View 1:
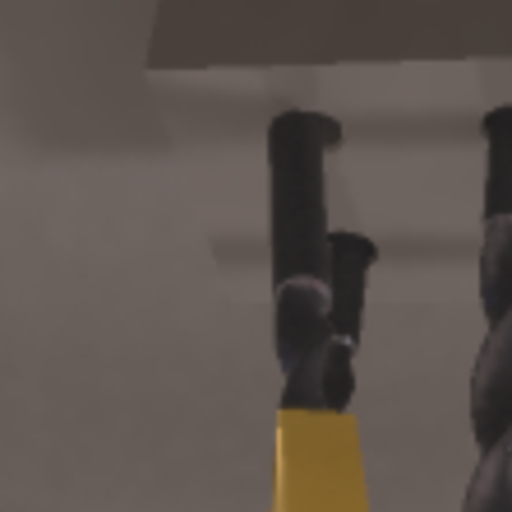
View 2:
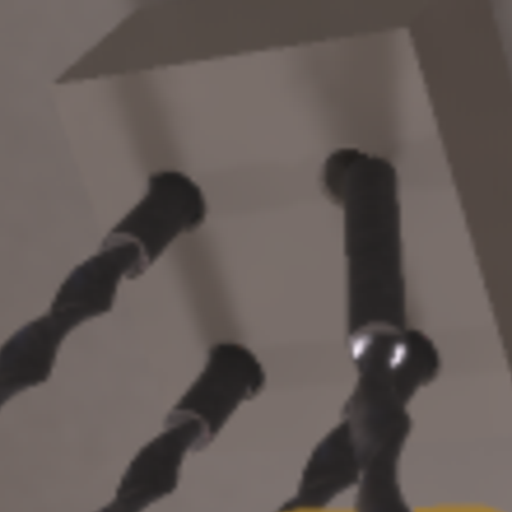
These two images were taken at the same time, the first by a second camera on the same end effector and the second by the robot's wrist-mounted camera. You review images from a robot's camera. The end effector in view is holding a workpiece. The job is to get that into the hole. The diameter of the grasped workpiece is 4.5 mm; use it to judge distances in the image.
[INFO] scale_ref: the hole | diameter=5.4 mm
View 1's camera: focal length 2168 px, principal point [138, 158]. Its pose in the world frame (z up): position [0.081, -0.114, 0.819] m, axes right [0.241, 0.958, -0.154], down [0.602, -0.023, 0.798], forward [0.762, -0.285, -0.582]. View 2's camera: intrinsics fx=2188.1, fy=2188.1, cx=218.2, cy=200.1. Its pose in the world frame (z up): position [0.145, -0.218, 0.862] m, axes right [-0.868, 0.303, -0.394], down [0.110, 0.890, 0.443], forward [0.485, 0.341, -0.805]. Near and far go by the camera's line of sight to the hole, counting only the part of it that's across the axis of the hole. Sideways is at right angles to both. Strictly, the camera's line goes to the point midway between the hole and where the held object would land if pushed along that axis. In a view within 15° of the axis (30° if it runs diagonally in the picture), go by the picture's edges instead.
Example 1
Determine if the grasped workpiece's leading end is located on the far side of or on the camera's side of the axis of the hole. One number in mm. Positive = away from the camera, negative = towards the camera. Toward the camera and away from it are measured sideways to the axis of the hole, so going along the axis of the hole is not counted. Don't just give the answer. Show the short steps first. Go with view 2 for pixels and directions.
View 2: leading end at [370, 176], hole at [350, 178]
View 1: leading end at [294, 130], hole at [310, 133]
Let g be the gap along the axis, d the offset away from view 2's camera, and s the offset to the right in view 2
s ≈ 1.2 mm
In view 2 it looks -1.2 mm out along the axis: 0.55 g + 0.83 d = -1.2
In view 1 it looks -0.1 mm out along the axis: 0.8 g + 0.35 d - 0.49 s = -0.1
Solving: g = 1.7 mm, d = -2.6 mm
Answer: -2.6
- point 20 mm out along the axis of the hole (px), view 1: [284, 331]
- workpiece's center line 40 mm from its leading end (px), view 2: [384, 489]
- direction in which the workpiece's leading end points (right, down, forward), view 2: [0.03, -0.55, 0.84]
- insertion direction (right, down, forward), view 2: [0.39, -0.44, 0.81]
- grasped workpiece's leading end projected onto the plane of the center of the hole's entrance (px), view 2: [377, 167]
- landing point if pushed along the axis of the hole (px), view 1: [296, 113]
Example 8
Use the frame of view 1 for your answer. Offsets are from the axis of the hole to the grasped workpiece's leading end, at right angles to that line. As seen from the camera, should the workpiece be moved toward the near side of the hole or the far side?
far
